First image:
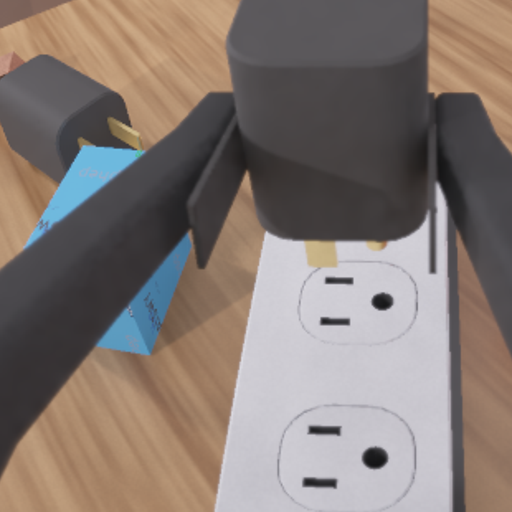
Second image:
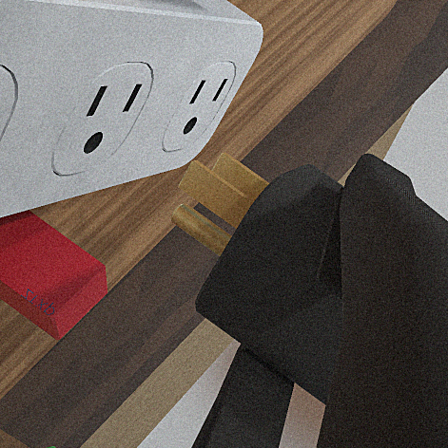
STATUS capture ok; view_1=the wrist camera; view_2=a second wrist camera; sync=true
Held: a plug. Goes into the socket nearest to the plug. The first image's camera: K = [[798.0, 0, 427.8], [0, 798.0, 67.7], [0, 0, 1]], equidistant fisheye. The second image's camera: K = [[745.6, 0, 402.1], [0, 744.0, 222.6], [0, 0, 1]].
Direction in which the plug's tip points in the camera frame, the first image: [0.00, 0.82, 0.57]
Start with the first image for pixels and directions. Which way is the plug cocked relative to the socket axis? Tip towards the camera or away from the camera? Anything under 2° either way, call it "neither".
neither
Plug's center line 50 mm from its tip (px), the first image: (332, 51)
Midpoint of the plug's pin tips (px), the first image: (349, 244)
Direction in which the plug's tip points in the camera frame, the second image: [-0.82, -0.58, 0.05]
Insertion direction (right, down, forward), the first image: [0.00, 0.82, 0.57]
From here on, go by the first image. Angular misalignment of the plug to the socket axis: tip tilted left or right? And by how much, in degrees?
0°
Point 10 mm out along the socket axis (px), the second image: (142, 146)
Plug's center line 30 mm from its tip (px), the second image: (309, 273)
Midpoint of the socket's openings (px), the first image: (358, 301)
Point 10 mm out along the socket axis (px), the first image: (355, 274)
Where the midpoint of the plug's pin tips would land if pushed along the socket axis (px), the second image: (95, 120)
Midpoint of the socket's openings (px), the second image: (104, 119)
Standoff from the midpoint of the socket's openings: 24.4 mm
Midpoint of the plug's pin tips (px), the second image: (190, 188)
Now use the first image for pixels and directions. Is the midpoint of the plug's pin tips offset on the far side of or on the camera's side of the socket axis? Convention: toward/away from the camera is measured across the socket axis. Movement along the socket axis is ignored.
Camera's side
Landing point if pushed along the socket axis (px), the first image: (356, 312)
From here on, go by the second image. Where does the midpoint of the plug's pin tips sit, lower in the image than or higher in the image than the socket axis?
Lower
